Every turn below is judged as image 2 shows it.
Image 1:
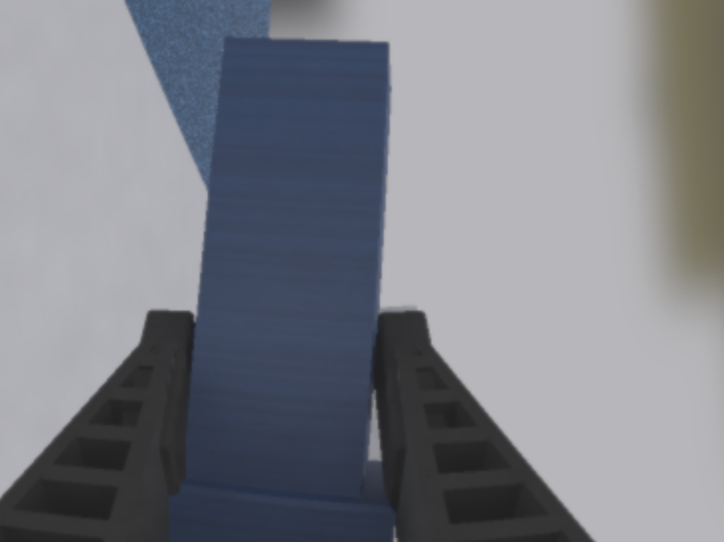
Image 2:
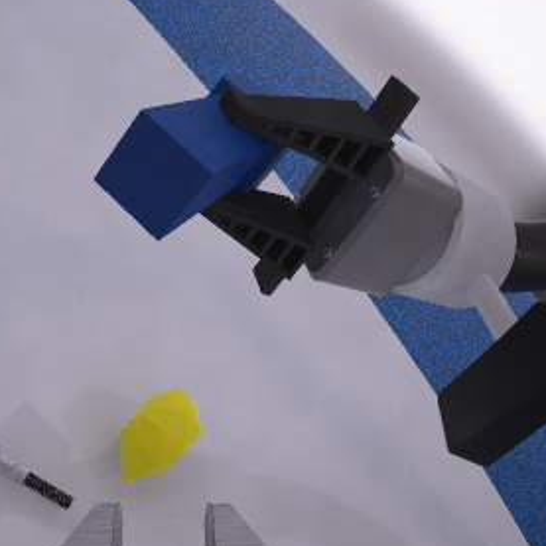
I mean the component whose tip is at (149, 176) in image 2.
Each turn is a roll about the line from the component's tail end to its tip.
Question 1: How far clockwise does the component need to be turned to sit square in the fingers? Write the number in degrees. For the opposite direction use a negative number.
-7.0
